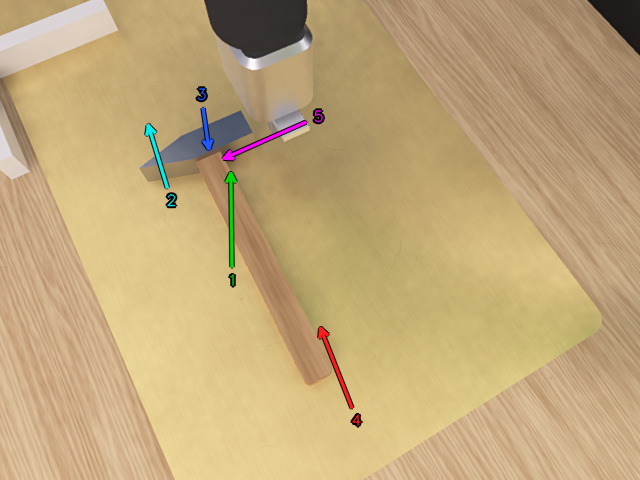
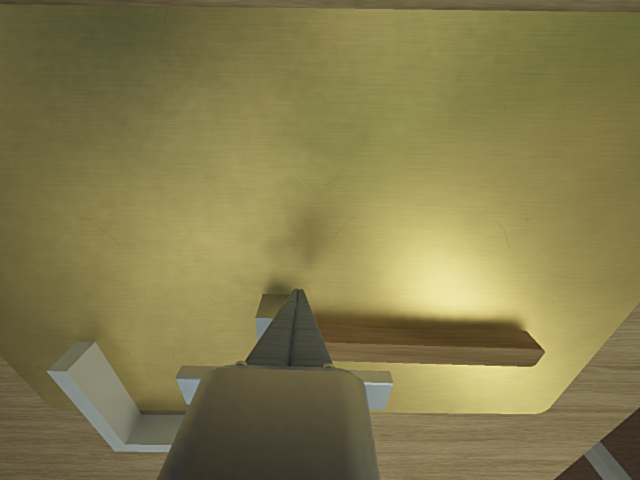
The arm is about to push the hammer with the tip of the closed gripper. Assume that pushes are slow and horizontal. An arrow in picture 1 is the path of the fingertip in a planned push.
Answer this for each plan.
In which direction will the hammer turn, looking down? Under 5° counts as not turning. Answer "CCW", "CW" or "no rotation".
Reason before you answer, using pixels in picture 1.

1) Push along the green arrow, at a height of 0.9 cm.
Center of mass: (213, 160)
Path: (232, 266) to (230, 173)
Looking along the push, its line passes 1.3 cm right of the center of mass.
Pushing on the right turns it counterclockwise.
Answer: CCW
